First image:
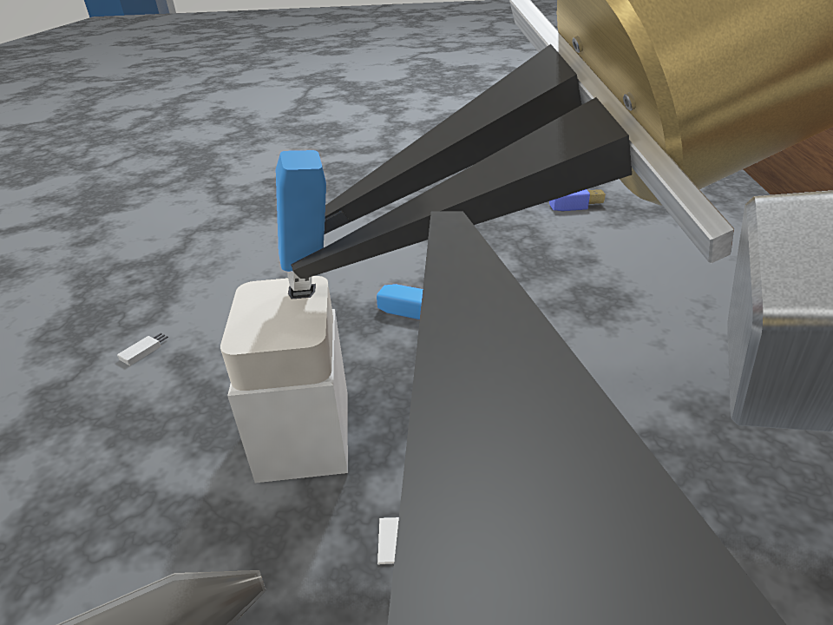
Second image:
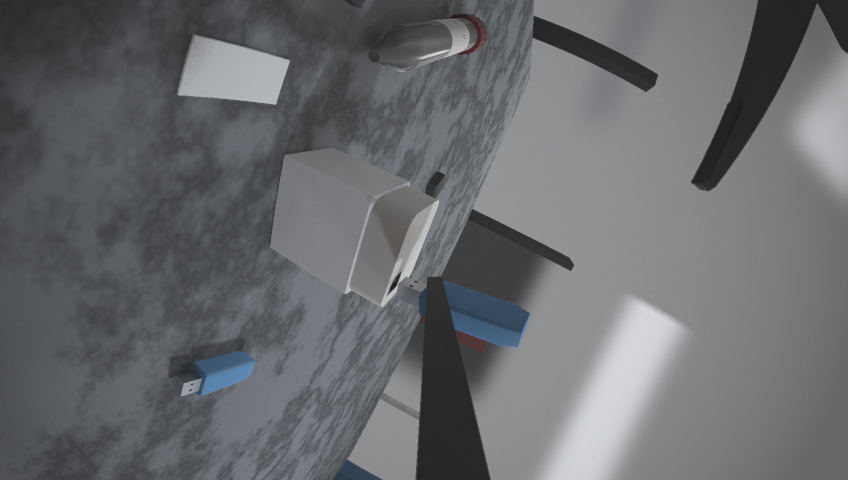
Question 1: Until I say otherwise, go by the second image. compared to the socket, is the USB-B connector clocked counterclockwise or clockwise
counterclockwise
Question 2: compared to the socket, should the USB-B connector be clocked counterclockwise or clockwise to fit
clockwise
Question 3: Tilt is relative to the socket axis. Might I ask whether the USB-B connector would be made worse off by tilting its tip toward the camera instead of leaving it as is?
No
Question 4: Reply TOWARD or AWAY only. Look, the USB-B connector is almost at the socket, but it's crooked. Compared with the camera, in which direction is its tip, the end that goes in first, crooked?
AWAY
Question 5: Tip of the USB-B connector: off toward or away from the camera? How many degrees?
Away, 17°
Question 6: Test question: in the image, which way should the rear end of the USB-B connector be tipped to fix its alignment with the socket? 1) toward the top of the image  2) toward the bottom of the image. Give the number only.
2
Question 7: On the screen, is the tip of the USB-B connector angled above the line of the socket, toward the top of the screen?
No
